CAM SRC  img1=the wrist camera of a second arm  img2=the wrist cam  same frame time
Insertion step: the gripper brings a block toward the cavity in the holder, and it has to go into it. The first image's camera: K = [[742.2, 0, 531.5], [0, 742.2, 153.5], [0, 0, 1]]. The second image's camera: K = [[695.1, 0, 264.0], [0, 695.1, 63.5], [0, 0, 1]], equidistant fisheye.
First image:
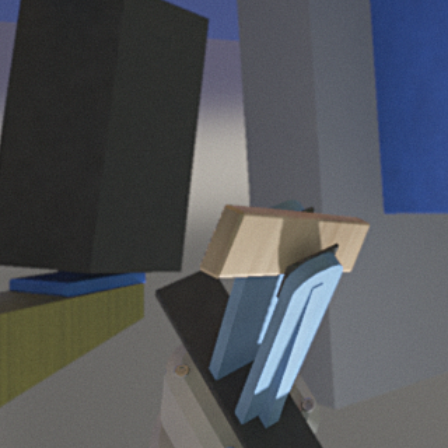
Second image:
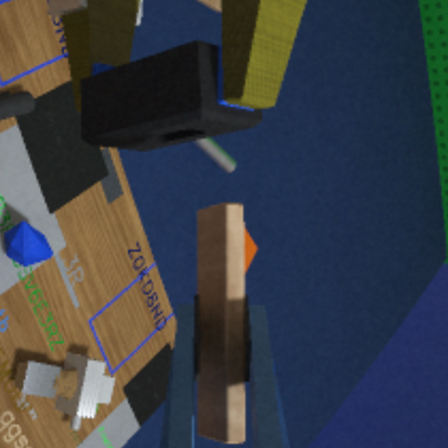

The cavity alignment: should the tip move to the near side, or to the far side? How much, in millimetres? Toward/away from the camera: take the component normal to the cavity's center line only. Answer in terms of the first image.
near side, 1 mm
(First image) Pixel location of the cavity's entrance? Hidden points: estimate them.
(152, 151)
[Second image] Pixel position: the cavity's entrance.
(173, 136)
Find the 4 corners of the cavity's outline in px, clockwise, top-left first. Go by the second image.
(137, 140), (187, 128), (210, 132), (161, 143)
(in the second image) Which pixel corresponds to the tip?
(220, 206)
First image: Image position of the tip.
(220, 240)
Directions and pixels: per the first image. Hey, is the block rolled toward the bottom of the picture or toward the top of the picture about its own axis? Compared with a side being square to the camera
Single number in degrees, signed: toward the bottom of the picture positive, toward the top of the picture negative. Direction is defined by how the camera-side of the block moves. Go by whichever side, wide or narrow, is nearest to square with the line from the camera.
+21
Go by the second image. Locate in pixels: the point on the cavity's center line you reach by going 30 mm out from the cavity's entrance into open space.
(180, 244)
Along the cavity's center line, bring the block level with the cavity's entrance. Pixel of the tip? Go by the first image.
(135, 237)
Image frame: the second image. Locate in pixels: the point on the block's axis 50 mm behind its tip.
(220, 402)
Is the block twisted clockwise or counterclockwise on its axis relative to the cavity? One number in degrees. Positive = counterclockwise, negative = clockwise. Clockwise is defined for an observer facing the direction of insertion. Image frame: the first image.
+20
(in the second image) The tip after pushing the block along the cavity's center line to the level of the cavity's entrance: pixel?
(214, 125)
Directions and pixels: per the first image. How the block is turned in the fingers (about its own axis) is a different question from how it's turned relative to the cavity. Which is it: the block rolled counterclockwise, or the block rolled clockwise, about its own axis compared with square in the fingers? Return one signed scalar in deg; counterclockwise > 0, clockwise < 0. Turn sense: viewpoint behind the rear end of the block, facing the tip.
-29
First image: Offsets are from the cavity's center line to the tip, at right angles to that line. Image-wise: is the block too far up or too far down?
Too far down
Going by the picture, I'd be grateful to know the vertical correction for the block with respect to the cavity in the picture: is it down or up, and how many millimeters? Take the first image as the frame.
Up, 16 mm
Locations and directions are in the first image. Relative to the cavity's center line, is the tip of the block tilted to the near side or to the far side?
near side
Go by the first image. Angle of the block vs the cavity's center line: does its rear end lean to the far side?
yes
